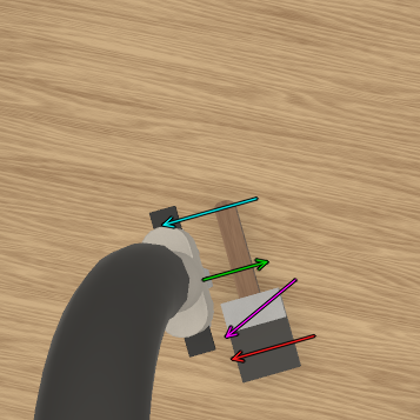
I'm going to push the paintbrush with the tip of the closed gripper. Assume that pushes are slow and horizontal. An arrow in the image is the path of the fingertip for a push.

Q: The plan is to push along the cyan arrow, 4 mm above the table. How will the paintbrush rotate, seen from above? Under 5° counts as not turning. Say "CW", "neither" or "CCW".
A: CCW
